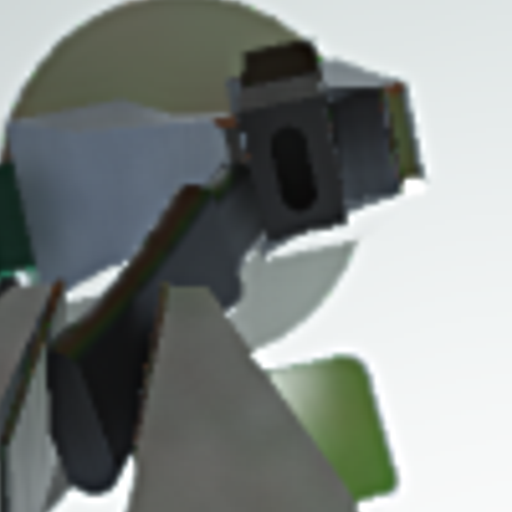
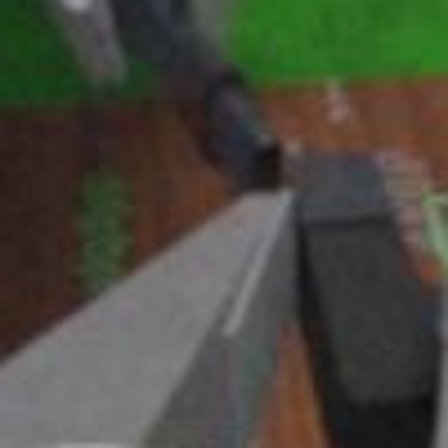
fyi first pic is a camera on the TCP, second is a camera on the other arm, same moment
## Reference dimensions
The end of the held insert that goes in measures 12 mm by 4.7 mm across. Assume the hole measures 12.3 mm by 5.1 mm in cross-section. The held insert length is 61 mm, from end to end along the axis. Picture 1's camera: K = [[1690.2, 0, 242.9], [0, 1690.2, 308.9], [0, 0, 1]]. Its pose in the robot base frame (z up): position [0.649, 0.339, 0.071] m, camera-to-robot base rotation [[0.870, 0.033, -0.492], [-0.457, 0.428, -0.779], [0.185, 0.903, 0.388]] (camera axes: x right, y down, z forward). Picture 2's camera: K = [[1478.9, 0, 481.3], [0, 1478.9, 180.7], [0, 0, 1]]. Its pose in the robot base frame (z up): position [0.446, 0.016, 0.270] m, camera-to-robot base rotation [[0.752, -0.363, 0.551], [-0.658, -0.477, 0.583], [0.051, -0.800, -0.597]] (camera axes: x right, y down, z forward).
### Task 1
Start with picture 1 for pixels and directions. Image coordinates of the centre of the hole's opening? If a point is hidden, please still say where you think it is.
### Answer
(293, 169)
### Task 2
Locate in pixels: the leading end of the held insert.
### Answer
(242, 200)
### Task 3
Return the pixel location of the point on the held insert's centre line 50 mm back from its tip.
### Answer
(110, 376)
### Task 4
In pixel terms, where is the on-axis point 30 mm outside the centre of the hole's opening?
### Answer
(296, 228)
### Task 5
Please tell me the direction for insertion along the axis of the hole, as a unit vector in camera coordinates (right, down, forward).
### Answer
[0.02, -0.32, 0.95]
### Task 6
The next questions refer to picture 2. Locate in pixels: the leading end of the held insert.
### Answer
(267, 175)
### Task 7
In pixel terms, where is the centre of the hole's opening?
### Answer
(328, 212)
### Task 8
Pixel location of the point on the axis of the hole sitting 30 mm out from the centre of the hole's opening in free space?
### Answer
(298, 106)
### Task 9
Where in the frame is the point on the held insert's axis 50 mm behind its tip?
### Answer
(141, 9)
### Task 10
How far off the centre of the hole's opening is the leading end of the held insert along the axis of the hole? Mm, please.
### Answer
10.3 mm
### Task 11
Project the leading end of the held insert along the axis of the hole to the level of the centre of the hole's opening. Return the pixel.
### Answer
(276, 215)
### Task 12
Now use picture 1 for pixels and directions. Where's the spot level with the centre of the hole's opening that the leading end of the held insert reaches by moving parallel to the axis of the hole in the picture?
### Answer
(244, 181)
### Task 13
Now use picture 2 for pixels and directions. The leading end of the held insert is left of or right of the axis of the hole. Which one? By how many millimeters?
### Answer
Left, 6.9 mm
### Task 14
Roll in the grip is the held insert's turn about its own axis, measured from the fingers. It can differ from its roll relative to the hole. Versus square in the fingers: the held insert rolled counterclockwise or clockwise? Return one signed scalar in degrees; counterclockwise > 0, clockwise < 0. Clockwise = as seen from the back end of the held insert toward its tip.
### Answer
+18
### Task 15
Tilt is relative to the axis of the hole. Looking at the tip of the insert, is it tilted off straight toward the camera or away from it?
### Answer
Away
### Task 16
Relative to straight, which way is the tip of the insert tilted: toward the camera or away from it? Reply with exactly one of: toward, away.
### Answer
away
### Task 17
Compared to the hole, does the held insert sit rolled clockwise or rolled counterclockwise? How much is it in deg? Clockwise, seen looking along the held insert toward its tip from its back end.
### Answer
Counterclockwise, 4°
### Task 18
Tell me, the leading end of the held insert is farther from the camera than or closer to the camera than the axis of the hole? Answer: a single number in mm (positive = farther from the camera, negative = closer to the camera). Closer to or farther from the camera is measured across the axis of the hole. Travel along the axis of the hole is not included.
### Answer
-1.6
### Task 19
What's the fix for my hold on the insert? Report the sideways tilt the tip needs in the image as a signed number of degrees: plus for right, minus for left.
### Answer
-16°
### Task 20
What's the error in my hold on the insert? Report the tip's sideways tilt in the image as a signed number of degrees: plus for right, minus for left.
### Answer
16°
